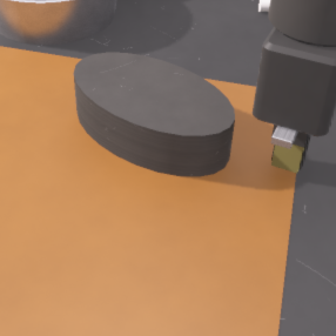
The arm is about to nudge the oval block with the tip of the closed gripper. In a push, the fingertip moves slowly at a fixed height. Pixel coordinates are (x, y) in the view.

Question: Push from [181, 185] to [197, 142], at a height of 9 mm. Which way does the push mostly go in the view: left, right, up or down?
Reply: up

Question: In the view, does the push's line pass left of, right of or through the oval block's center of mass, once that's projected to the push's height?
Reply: Right of it

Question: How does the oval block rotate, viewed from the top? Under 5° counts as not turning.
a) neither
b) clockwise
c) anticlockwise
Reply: c
